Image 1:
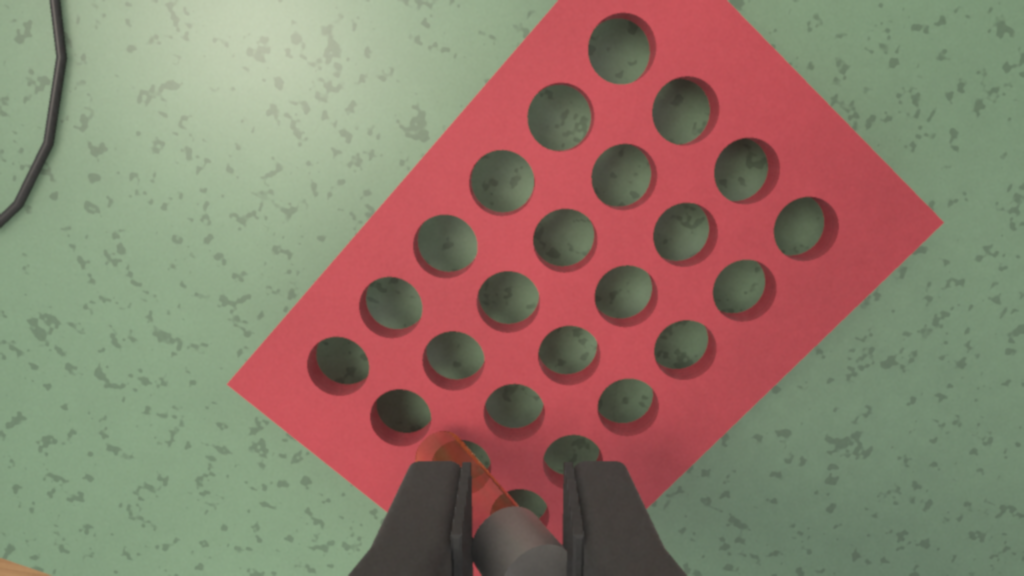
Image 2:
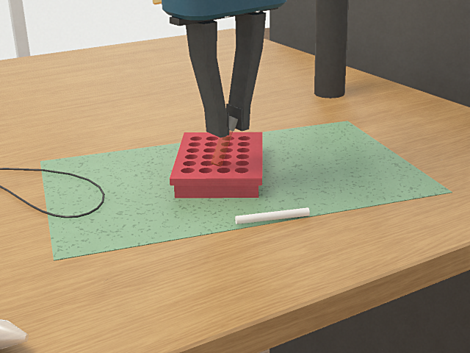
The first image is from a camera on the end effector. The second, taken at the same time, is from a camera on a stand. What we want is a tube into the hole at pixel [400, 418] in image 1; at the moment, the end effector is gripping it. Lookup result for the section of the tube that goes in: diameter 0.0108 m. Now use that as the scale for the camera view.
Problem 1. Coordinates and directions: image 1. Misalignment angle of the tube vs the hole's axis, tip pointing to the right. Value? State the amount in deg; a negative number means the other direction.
-23
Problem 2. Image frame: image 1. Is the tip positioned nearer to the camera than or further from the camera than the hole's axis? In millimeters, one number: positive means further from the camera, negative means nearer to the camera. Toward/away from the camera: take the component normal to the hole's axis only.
3
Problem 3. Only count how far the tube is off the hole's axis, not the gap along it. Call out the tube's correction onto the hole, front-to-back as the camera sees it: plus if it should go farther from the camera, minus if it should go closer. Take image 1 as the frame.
-3 mm
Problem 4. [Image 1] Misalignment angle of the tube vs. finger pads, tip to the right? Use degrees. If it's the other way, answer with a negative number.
-24
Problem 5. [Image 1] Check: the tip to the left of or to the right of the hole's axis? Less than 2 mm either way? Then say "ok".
Right
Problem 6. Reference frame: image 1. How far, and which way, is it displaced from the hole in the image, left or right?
10 mm right
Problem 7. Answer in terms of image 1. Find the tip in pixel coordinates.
[438, 453]
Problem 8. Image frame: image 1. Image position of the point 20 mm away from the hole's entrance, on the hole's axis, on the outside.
[384, 458]
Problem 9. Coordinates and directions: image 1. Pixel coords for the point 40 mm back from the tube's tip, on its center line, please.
[515, 553]
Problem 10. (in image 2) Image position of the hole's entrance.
[205, 170]
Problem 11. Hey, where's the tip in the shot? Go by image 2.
[216, 164]
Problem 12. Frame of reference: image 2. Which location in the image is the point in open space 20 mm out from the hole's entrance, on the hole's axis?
[204, 151]
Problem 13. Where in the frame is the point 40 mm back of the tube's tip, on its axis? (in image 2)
[228, 125]
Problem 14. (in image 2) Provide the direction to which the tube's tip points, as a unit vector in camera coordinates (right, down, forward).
[-0.31, 0.94, 0.14]
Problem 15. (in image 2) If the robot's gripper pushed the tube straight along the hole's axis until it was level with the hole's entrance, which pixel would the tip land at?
[216, 169]
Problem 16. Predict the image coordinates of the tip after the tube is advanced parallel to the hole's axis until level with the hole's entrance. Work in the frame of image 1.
[441, 442]
